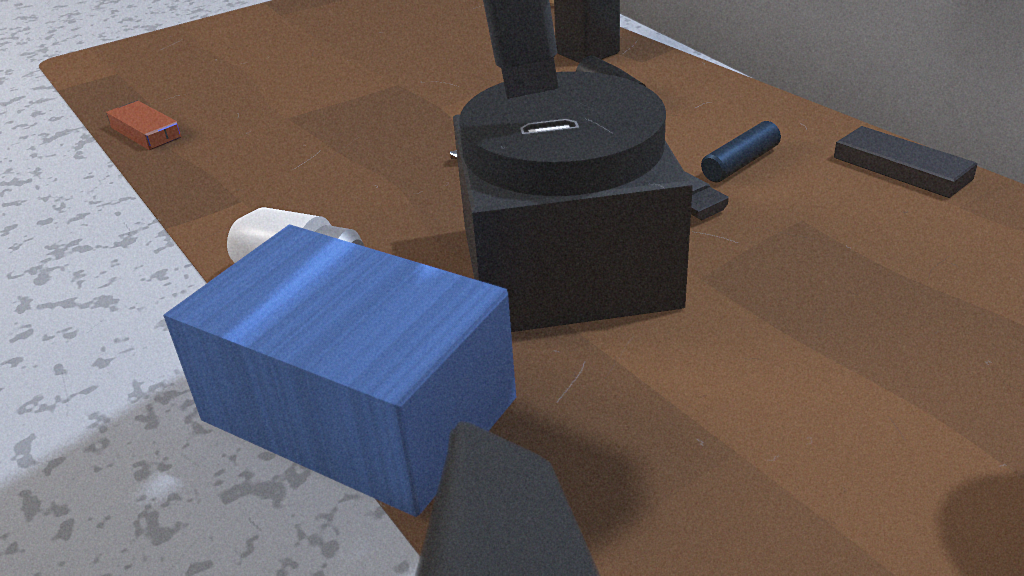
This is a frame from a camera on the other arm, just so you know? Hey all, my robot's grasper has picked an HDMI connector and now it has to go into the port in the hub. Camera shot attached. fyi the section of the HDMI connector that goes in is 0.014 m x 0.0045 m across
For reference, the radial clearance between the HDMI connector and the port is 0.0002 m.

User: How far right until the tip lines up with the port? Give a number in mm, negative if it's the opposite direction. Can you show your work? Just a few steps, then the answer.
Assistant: Tip at x=532, y=90, port at x=548, y=126
Gap along the axis ≈ 9.7 mm
Pushed straight in, it lands at x=533, y=123
Its miss has a component of 14.9 px left
Scale that way ≈ 3.66 px/mm
Offset = 14.9 / 3.66 = 4.1 mm
Answer: +4.1
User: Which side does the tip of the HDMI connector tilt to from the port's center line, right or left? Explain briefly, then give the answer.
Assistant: Tip at x=532, y=90
20 mm back along its center line: x=519, y=18
If it were straight, that would be at x=528, y=17
The difference has a component of 8.8 px left
At about 3.91 px/mm, that's 8.8 / 3.91 = 2.3 mm
Its rear end leans asin(2.3 / 20) = 7° that way, so its tip points right
Answer: Right
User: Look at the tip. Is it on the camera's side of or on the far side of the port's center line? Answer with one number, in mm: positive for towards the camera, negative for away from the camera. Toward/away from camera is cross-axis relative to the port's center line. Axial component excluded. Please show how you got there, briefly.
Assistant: Tip at x=532, y=90, port at x=548, y=126
Gap along the axis ≈ 9.7 mm
Pushed straight in, it lands at x=533, y=123
Its miss has a component of 3.0 px away from the camera
Scale that way ≈ 1.62 px/mm
Offset = 3.0 / 1.62 = 1.9 mm
Answer: -1.9
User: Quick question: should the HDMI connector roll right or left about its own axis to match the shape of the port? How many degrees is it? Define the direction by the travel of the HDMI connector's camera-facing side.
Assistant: 3° right
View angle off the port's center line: 64°
